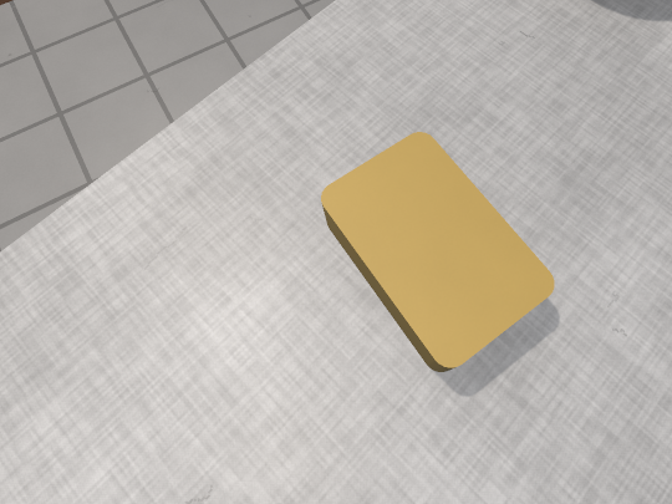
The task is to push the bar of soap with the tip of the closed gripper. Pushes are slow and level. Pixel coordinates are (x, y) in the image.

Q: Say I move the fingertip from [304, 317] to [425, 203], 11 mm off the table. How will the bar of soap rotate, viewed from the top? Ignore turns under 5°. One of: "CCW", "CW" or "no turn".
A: CW
